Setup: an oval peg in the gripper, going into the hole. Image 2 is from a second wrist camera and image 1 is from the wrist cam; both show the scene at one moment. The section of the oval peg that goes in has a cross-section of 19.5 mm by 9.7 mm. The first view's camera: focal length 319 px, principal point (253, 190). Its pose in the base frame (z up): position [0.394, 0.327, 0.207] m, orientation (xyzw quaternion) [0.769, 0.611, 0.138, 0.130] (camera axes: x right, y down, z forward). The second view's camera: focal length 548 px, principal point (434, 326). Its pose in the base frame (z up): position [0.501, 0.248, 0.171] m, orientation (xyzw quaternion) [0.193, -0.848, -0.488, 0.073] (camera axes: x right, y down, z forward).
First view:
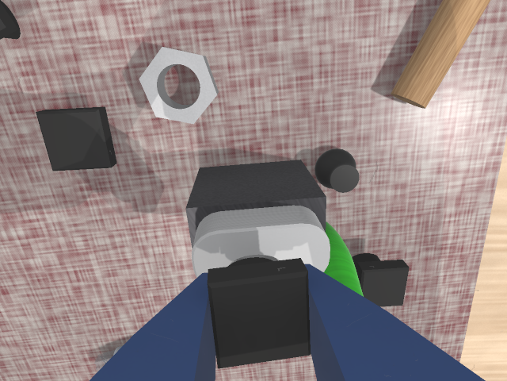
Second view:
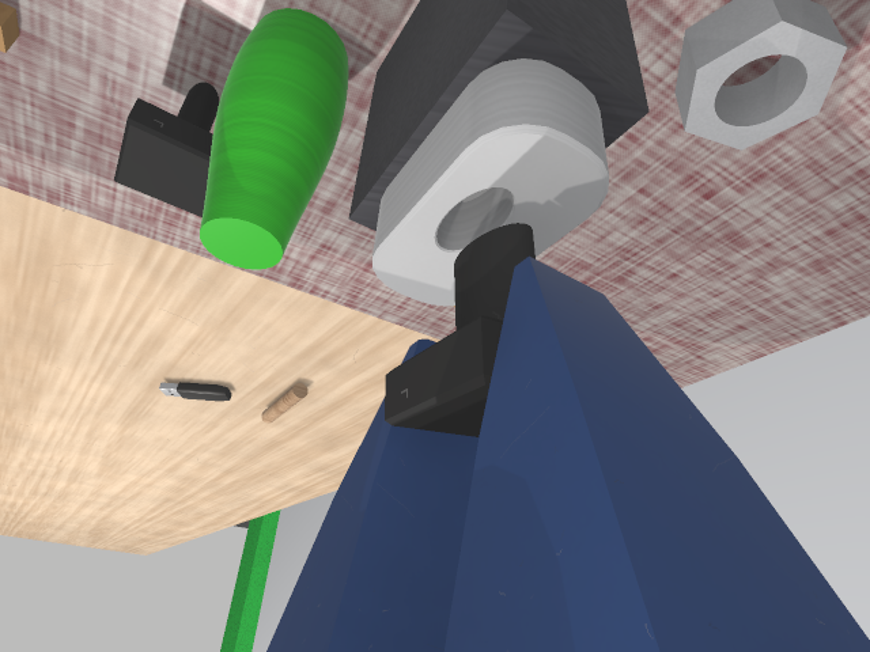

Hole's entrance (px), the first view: (254, 266)
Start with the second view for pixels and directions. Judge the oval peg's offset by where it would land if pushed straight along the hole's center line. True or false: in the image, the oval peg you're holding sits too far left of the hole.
False
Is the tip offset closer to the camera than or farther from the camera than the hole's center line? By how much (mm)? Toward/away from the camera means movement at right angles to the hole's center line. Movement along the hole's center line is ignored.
0.6 mm farther
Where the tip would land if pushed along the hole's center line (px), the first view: (250, 260)
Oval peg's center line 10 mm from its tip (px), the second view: (494, 300)
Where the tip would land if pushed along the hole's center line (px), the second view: (491, 224)
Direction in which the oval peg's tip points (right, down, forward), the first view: [-0.11, -0.24, 0.96]
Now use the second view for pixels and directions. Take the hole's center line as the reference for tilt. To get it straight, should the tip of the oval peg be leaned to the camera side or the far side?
Lean it 7° to the far side.
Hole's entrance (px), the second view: (473, 222)
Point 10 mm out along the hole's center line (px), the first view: (256, 282)
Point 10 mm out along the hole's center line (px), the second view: (471, 265)
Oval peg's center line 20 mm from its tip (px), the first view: (257, 300)
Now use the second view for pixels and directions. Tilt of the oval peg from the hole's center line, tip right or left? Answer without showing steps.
Left
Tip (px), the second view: (491, 250)
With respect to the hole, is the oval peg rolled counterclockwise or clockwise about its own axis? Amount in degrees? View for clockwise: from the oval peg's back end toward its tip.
0 deg
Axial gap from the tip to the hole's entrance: 6.1 mm
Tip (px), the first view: (251, 269)
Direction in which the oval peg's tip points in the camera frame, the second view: [-0.01, -0.91, 0.41]
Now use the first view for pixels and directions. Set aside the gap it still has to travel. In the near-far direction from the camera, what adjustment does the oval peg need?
Move it farther from the camera.
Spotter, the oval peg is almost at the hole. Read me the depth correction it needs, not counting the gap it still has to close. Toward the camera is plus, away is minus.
-3.1 mm
